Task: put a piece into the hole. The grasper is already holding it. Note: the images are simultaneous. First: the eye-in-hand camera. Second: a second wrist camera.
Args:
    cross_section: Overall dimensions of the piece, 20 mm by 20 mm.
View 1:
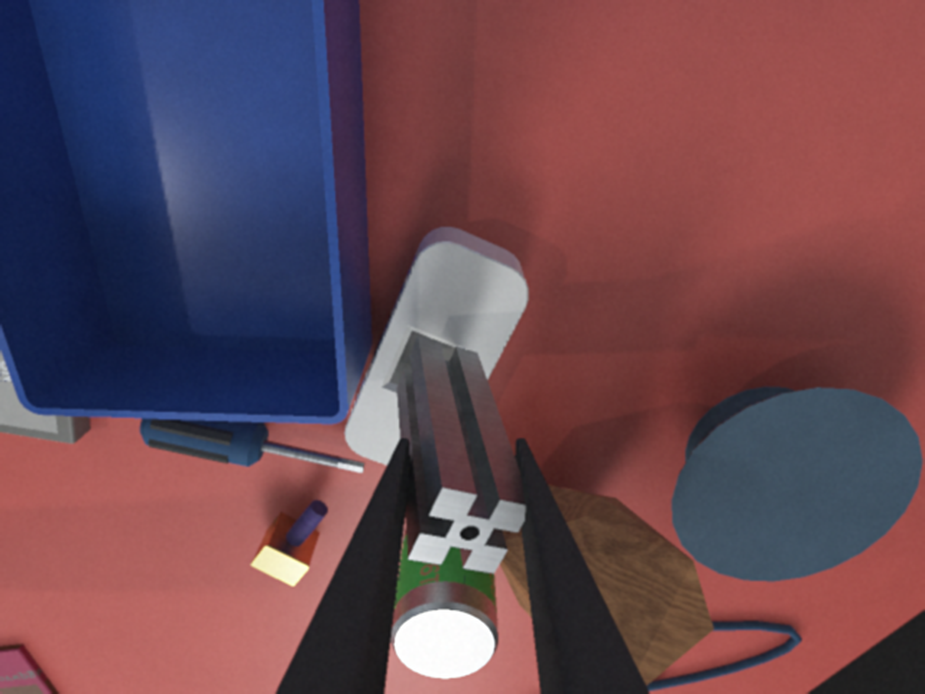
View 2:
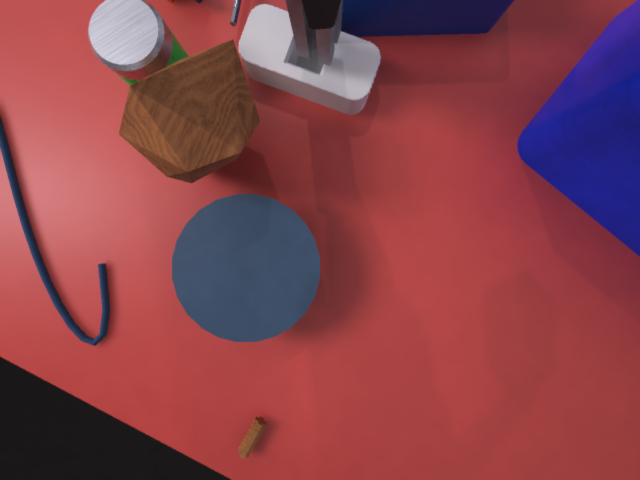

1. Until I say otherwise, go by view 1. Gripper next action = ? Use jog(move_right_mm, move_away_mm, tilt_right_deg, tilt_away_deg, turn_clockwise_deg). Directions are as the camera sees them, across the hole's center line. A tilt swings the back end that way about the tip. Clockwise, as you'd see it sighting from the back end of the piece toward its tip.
jog(-2.5, 6.1, -9, -2, 2)

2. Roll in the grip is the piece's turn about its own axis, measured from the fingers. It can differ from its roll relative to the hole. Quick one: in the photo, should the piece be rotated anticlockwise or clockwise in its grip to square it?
It should be rotated anticlockwise in its grip.

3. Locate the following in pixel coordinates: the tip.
x=436, y=370

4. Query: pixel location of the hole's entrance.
x=429, y=370

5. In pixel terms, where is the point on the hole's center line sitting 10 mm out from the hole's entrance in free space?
x=427, y=384

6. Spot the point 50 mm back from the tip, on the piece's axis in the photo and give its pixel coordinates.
x=458, y=476

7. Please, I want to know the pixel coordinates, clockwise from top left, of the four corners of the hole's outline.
x=411, y=332, x=470, y=356, x=445, y=406, x=388, y=384

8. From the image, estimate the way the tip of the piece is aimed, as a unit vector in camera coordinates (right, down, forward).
[-0.14, -0.46, 0.87]

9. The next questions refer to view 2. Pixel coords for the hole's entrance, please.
x=309, y=50

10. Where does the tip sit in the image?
x=319, y=43

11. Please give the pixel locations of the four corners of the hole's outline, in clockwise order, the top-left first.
x=299, y=28, x=331, y=40, x=319, y=72, x=287, y=60

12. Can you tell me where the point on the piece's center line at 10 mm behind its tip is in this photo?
x=318, y=33

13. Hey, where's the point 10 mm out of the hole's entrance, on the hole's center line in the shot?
x=309, y=39

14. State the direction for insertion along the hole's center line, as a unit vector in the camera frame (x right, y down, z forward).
[-0.01, 0.01, 1.00]

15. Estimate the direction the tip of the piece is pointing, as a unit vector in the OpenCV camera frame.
[0.03, -0.14, 0.99]

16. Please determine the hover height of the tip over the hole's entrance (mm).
11.0 mm

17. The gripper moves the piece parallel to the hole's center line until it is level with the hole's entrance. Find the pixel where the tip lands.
x=319, y=55

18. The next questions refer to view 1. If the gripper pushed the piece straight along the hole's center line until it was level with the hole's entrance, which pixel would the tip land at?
x=438, y=355

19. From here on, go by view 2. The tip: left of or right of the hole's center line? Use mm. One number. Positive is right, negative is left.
5.9

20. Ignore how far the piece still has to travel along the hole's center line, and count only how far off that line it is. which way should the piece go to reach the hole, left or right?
left
